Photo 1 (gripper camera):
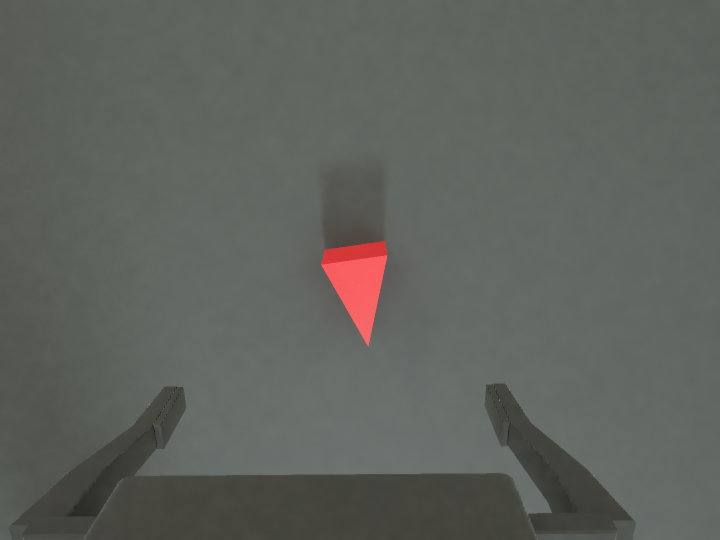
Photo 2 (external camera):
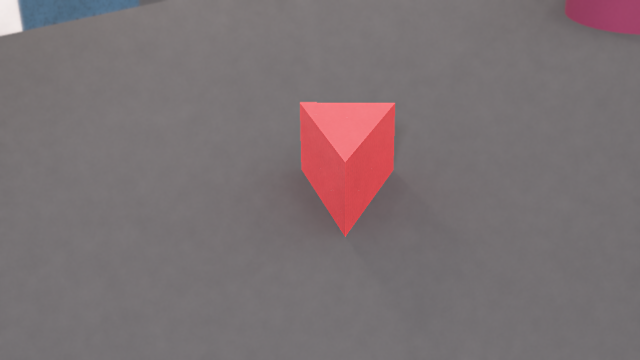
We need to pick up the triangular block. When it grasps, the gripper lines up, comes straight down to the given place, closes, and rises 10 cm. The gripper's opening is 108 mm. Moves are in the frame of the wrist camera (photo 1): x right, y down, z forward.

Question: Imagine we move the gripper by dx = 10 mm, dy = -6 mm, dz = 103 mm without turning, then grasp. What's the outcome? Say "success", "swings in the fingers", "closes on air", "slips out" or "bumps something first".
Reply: closes on air

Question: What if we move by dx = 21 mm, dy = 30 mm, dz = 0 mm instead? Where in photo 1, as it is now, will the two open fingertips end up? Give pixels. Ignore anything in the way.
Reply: (242, 480) and (542, 478)

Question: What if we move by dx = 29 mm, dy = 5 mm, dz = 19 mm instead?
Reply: (274, 397) and (546, 394)

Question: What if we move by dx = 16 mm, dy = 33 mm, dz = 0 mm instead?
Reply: (229, 489) and (529, 486)

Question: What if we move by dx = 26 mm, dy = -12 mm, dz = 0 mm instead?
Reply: (258, 363) and (558, 360)

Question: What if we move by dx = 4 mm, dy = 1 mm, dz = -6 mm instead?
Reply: (189, 405) and (499, 402)

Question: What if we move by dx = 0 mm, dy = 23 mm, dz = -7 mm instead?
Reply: (178, 467) and (490, 465)

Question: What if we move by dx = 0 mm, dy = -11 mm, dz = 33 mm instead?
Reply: (212, 351) and (465, 349)

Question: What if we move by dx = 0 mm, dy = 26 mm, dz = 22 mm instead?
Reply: (204, 448) and (471, 446)
